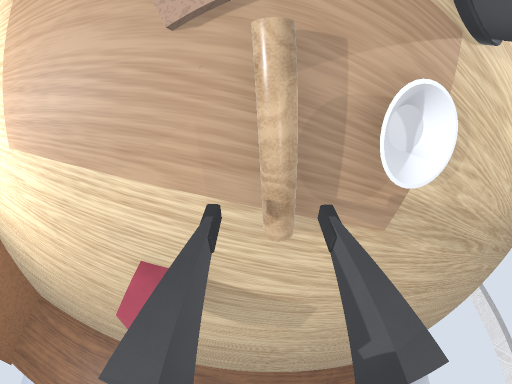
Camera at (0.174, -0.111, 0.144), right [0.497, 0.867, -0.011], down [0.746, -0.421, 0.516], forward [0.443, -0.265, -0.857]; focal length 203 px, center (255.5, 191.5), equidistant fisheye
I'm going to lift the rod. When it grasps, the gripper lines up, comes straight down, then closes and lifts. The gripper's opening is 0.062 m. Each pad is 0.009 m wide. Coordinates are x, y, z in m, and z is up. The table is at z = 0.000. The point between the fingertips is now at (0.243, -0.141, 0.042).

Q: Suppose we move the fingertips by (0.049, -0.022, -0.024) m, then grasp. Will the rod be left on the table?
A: Yes.

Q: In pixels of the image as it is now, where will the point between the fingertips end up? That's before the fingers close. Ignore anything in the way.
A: (273, 244)
